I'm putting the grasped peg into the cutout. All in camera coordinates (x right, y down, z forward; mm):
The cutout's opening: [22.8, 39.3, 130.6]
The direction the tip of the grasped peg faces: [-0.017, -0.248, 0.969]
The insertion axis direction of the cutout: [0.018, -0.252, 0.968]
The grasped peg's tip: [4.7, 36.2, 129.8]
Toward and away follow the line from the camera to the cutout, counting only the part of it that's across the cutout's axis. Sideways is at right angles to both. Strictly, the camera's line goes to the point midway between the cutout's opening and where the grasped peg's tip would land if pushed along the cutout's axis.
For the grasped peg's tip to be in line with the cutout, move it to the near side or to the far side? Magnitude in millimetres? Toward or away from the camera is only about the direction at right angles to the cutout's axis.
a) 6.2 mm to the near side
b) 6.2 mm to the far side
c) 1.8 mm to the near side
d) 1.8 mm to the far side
b

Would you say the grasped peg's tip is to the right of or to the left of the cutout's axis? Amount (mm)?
17.3 mm left

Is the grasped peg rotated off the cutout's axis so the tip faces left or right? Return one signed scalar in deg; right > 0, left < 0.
-2
